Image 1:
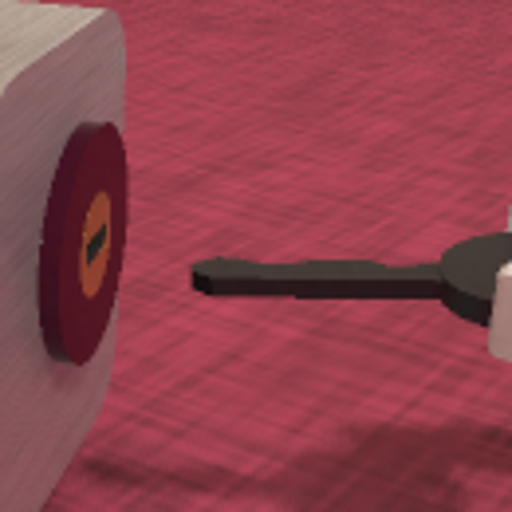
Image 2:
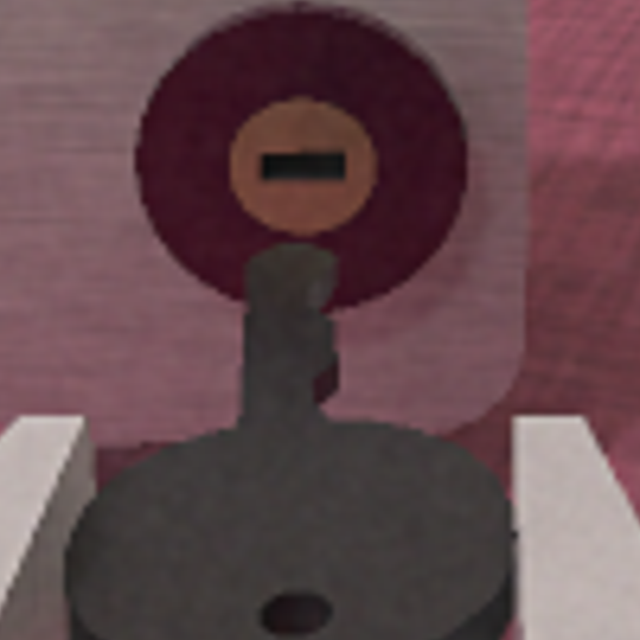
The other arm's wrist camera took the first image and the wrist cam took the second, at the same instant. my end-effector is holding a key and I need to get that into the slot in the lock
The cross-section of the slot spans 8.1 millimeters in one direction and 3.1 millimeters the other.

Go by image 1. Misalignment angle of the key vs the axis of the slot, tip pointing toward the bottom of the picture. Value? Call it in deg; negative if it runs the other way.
6

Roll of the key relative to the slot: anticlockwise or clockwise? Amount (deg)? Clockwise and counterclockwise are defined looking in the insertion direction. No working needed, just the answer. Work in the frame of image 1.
0 degrees

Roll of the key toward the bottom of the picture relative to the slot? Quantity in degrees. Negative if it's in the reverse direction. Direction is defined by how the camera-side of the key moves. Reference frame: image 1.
0

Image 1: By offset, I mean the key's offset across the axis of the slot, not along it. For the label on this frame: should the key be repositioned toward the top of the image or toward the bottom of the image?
Top

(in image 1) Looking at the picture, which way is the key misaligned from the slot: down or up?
Down

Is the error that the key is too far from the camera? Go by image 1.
Yes
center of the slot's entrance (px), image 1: (96, 244)
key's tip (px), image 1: (191, 275)
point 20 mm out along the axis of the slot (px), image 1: (252, 264)
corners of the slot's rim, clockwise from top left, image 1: (105, 221), (104, 244), (86, 267), (87, 243)
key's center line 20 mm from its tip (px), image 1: (352, 278)
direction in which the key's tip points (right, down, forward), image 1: [-1.00, -0.01, 0.06]
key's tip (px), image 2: (293, 257)
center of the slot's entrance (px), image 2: (302, 167)
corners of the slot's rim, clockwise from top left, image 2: (258, 152), (346, 150), (347, 181), (259, 183)
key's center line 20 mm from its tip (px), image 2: (294, 367)
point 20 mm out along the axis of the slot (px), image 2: (284, 274)
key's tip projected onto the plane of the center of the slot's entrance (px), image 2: (304, 192)
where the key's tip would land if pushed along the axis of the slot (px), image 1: (95, 263)

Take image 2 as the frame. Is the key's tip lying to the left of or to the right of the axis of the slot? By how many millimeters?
1 mm right
